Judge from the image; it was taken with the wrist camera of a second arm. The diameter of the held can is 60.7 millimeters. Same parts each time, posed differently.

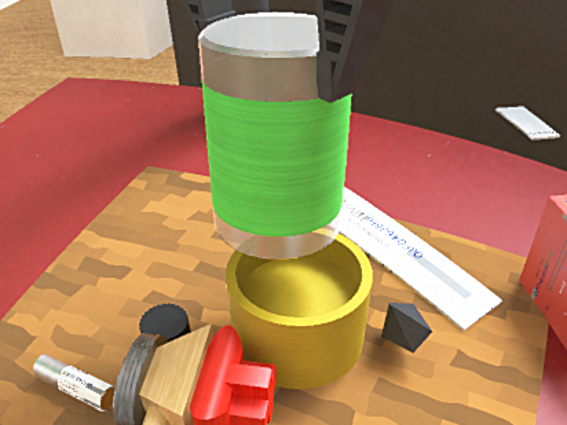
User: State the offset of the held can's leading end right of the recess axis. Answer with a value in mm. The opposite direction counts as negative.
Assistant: -10
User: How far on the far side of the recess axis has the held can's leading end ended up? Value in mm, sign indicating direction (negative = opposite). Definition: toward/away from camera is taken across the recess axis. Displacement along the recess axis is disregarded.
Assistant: +14
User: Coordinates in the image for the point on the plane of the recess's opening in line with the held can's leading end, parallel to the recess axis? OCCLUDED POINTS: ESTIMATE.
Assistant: (278, 252)

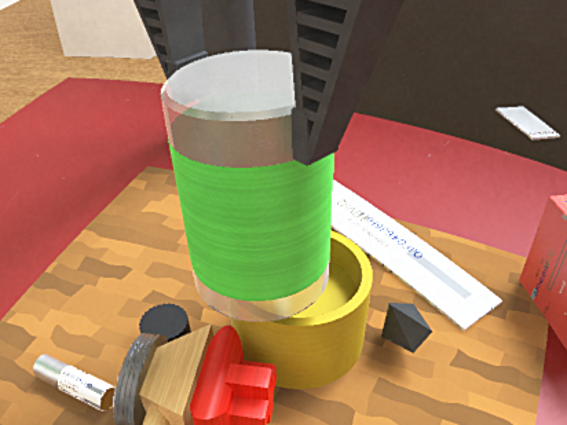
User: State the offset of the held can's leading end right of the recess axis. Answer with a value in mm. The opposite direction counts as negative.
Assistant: -18
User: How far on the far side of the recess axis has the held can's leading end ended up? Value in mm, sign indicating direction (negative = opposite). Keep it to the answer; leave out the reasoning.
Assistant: -16
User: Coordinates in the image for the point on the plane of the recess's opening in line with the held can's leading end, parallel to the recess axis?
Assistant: (262, 294)

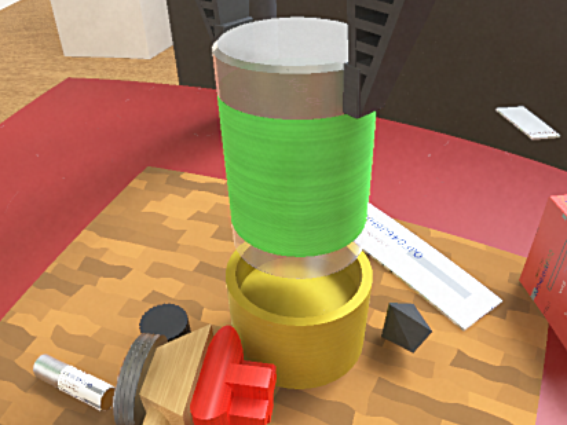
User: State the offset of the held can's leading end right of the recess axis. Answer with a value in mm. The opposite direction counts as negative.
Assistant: 0
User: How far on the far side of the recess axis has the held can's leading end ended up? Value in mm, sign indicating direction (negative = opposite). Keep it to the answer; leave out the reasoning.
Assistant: 0
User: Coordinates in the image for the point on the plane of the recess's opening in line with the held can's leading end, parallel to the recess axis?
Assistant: (299, 270)

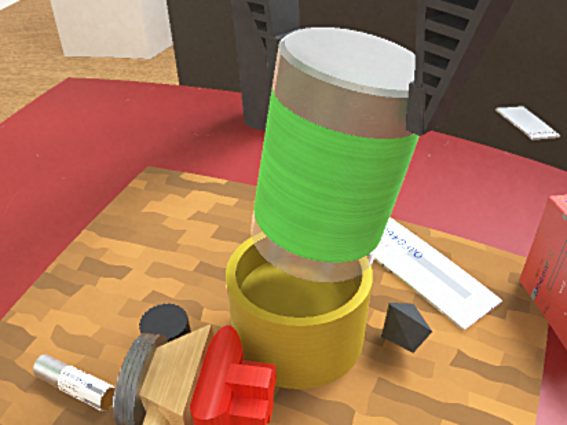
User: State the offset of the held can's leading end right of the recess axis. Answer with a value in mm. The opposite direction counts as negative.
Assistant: +7
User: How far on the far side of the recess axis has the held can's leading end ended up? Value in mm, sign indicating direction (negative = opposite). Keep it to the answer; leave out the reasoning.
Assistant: +6
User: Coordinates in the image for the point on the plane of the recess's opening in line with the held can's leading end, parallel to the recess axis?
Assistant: (312, 262)
